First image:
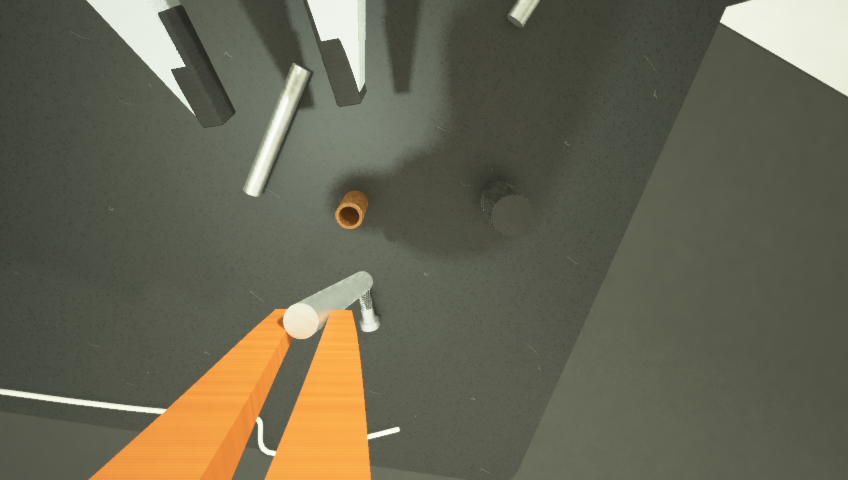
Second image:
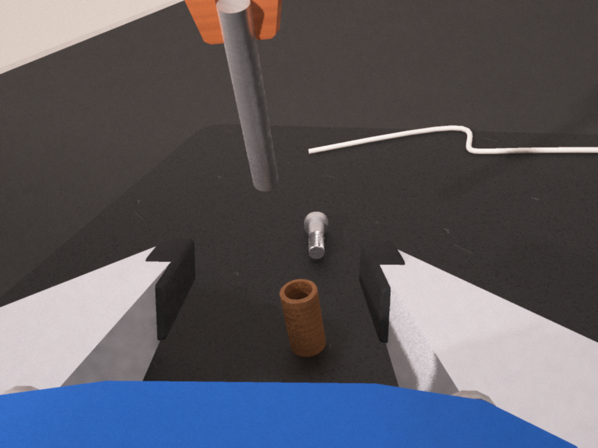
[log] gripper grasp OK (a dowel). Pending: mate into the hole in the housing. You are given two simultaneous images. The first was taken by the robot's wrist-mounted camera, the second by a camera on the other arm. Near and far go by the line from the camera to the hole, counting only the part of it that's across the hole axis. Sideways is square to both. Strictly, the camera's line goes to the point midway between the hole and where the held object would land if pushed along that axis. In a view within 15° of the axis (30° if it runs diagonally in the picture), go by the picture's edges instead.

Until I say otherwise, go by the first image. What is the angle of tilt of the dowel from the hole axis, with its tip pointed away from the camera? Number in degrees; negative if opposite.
15
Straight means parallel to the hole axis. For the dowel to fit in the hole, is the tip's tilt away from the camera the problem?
Yes
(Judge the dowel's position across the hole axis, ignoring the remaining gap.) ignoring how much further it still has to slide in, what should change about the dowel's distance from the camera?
make it closer
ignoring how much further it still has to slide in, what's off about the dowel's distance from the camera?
it's too far
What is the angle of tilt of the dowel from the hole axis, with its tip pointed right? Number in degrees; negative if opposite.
12
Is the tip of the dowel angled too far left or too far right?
Too far right
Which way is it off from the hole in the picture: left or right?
Right
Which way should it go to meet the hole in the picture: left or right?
Left
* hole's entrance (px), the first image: (349, 216)
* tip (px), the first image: (362, 281)
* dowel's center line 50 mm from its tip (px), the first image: (328, 303)
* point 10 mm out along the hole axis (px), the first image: (346, 222)
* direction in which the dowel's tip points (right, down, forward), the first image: [0.06, -0.04, 1.00]
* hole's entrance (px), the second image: (298, 290)
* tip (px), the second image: (265, 181)
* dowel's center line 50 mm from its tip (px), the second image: (245, 73)
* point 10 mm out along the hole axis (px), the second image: (294, 269)
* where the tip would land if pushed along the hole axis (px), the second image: (281, 259)
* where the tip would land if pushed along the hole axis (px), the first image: (369, 251)
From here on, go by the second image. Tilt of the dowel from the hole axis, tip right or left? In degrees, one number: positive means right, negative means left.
-1
